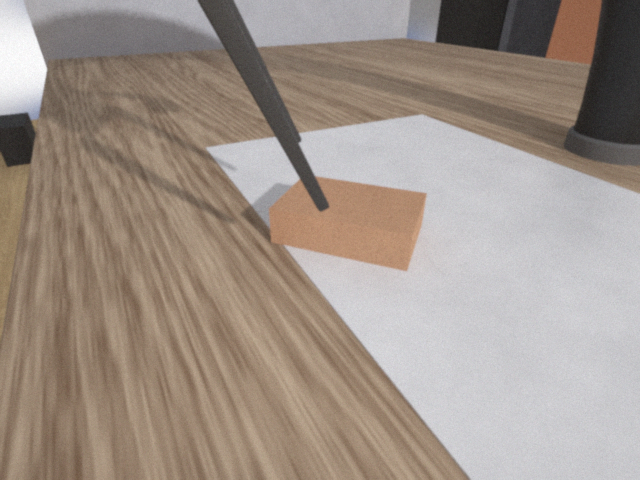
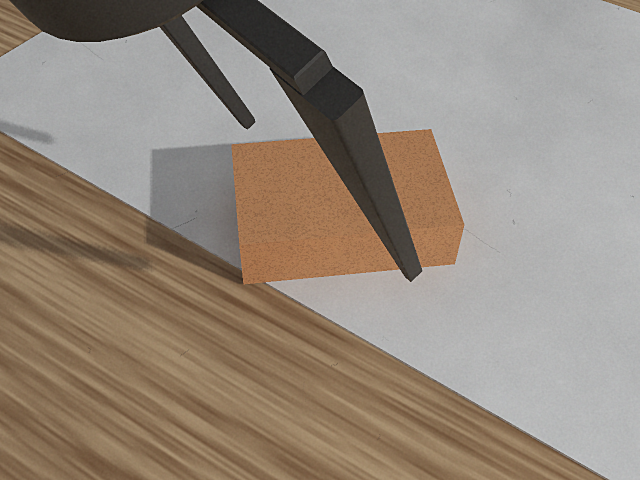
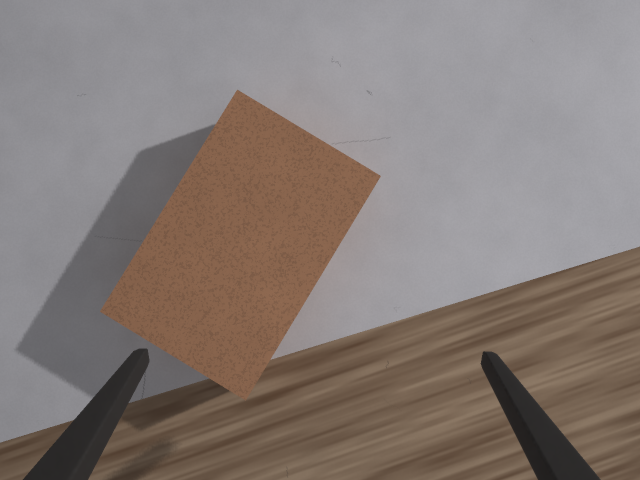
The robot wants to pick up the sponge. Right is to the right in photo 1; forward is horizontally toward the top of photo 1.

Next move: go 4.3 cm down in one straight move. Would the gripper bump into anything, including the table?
Yes.
